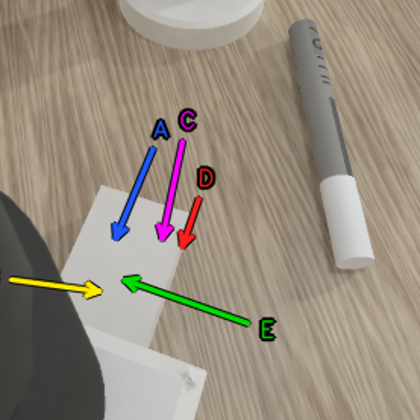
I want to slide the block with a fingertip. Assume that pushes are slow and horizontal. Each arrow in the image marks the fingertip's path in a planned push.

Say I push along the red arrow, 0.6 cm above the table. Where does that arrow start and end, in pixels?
From (198, 198) to (182, 245)

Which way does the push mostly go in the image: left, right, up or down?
down

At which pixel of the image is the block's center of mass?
(119, 275)

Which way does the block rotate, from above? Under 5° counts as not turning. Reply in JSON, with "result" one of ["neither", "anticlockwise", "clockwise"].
{"result": "clockwise"}
